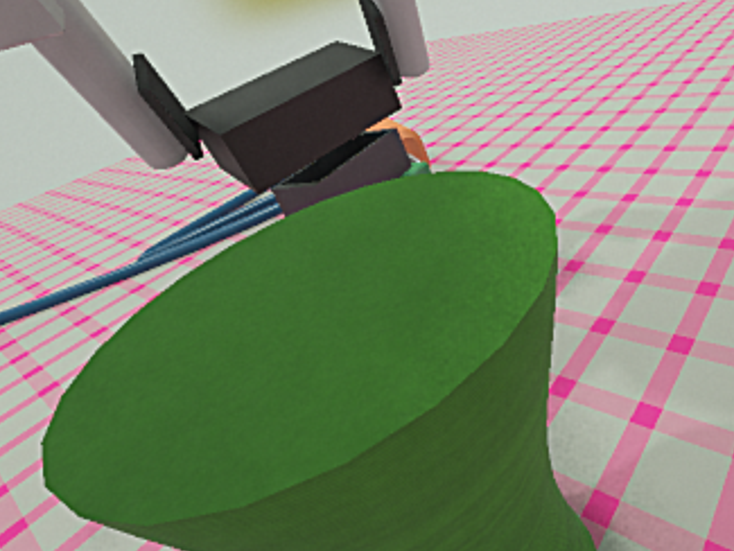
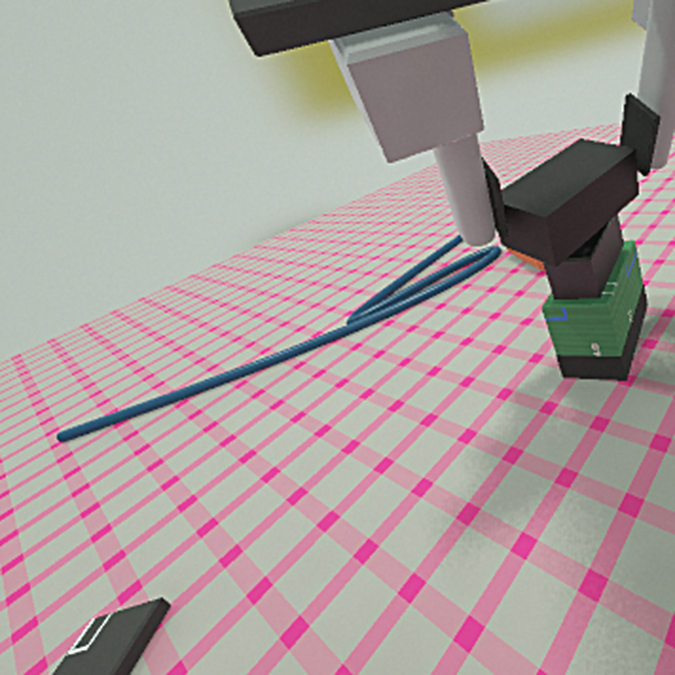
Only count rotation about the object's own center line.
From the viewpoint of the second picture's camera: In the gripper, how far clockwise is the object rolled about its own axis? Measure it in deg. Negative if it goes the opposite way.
-21

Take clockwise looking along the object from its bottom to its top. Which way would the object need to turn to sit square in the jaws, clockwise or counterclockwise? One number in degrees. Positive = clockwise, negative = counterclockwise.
-21

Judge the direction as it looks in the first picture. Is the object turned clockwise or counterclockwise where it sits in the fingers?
Counterclockwise
